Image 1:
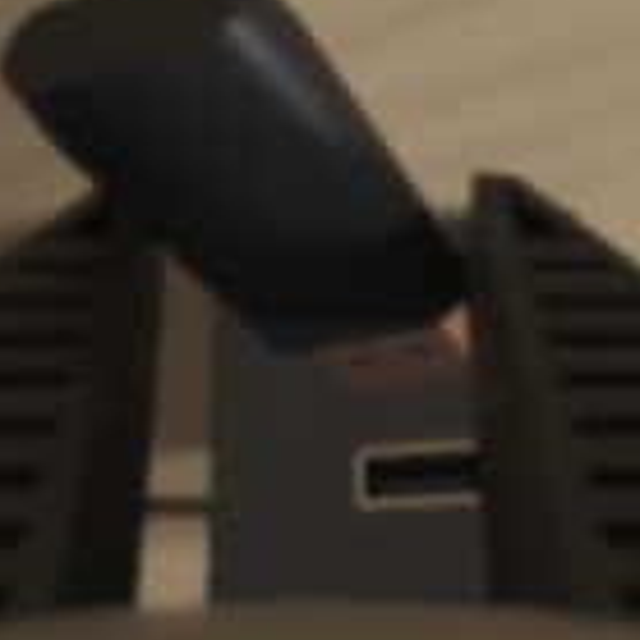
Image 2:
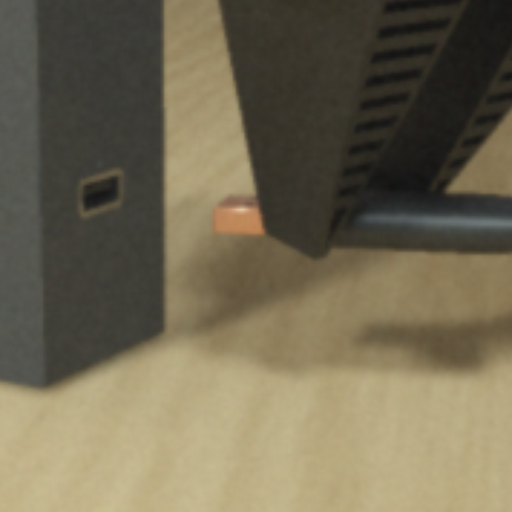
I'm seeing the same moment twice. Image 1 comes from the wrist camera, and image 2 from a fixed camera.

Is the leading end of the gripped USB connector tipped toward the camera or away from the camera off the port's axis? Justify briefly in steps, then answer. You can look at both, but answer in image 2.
If it were straight, the gripped USB connector would be seen about 62° from end-on
It's seen about 77° from end-on
Its tail end leans 77 - 62 = 15° away from the camera, so its leading end points toward the camera
Final answer: Toward
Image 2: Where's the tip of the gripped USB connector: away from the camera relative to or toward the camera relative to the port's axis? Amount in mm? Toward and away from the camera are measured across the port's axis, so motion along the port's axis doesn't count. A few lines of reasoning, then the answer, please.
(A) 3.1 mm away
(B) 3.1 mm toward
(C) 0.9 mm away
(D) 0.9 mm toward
Image 2: leading end at x=220, y=213, port at x=101, y=193
Image 1: leading end at x=413, y=359, port at x=422, y=474
Let g be the gap along the axis, d the offset away from image 2's camera, and s the offset downward in image 2
s ≈ 1.1 mm
In image 2 it looks 21.0 mm out along the axis: 0.85 g + 0.53 d = 21.0
In image 1 it looks 1.2 mm across the axis (right is positive): -0.94 d + 0.35 s = 1.2
Solving: g = 25.2 mm, d = -0.9 mm
Final answer: D
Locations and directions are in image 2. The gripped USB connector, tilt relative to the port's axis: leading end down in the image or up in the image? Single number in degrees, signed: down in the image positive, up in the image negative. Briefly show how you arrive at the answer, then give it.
Leading end at x=220, y=213
30 mm back along its center line: x=396, y=220
If it were straight, that would be at x=382, y=231
The difference has a component of 13.2 px up in the image
At about 6.09 px/mm, that's 13.2 / 6.09 = 2.2 mm
Its tail end leans asin(2.2 / 30) = 4° that way, so its leading end points down in the image
Final answer: +4
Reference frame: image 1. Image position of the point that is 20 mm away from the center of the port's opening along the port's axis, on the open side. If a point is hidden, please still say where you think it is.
x=407, y=394
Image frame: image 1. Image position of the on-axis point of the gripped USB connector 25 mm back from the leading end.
x=297, y=225
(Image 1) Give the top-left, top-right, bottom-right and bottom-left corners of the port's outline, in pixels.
x=363, y=456, x=480, y=448, x=483, y=492, x=364, y=500
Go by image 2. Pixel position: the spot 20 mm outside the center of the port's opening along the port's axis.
x=197, y=203
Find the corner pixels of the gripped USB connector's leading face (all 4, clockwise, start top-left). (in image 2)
x=212, y=206, x=228, y=194, x=228, y=219, x=212, y=232
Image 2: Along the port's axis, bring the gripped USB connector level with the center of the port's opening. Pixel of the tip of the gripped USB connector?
x=98, y=198
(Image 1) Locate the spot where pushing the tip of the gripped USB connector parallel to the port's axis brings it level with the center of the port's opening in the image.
x=432, y=465
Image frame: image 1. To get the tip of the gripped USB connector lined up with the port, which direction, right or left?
Left
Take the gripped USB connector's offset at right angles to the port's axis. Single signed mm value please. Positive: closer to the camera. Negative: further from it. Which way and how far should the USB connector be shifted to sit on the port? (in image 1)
0.8
